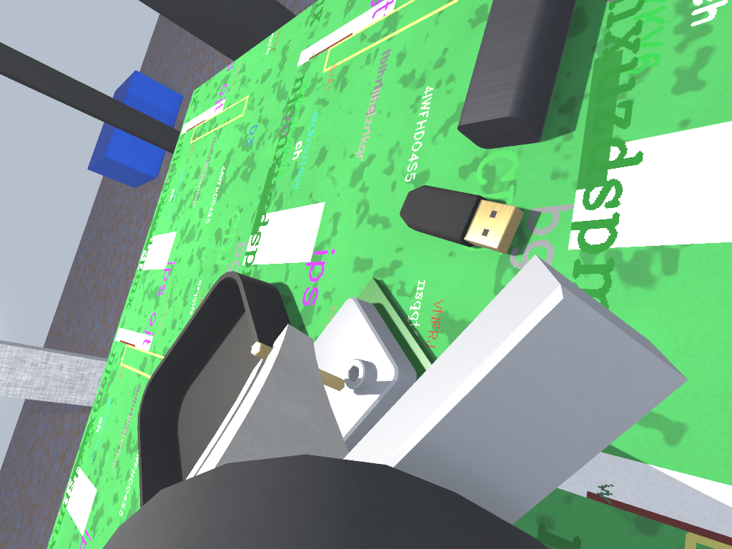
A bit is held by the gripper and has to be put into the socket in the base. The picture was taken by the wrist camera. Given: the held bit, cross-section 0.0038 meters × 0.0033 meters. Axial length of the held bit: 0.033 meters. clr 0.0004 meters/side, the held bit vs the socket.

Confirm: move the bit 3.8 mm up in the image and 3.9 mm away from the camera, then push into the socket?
No. That move goes the wrong way. Swing the bit's rear end 8 deg down in the image and 7 deg away from the camera, pivoting on its tip. Twist it 2 deg counterclockwise, as seen from its rear end. Move the bit 3.8 mm up in the image and 3.9 mm toward the camera. Then slide it straight in.
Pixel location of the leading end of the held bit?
[340, 384]
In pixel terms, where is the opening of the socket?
[353, 373]
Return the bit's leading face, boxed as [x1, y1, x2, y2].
[336, 378, 345, 391]
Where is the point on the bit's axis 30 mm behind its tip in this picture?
[263, 351]
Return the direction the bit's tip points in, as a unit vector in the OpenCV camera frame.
[0.59, 0.43, 0.69]
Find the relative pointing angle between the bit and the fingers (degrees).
63 deg
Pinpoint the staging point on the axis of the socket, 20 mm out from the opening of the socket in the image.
[296, 360]
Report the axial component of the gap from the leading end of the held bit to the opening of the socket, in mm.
0.5 mm
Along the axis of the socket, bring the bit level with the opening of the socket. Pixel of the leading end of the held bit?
[341, 385]
